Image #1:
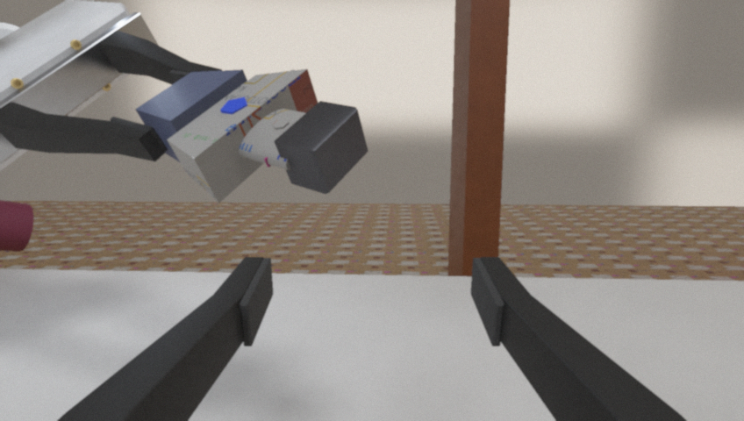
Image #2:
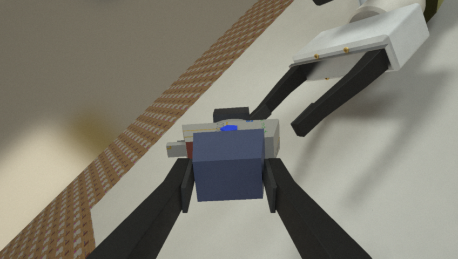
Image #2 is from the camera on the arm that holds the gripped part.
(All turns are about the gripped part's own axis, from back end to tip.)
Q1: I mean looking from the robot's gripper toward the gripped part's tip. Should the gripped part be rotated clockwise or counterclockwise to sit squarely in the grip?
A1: Clockwise
